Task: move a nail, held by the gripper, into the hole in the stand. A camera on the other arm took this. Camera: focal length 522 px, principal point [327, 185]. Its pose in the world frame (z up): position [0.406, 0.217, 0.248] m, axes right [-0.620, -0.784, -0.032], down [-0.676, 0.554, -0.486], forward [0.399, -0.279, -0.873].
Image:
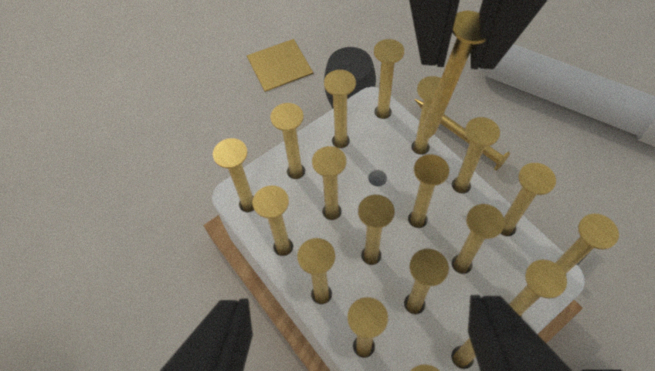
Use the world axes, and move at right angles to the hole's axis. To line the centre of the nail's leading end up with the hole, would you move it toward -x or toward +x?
+x
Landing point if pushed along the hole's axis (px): [417, 172]
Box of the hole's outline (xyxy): [368, 169, 387, 186]
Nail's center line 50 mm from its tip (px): [460, 52]
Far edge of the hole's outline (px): [379, 170]
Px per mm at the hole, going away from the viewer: 2.0
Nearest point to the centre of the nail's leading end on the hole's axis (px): [380, 147]

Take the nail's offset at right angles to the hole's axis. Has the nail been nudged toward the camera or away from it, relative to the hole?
Away from it

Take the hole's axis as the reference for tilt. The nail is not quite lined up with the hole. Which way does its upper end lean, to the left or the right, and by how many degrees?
To the right, 5°

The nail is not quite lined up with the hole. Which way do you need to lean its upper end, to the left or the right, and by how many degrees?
To the left, 5°
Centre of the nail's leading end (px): [424, 141]

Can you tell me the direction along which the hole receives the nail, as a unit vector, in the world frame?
[0.00, 0.00, -1.00]

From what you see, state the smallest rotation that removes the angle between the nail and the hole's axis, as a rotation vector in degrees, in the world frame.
[-4, 4, 0]
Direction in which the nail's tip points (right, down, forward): [-0.06, 0.48, 0.88]

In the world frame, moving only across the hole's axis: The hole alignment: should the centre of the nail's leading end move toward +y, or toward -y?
+y
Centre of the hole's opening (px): [377, 178]
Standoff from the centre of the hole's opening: 24.3 mm
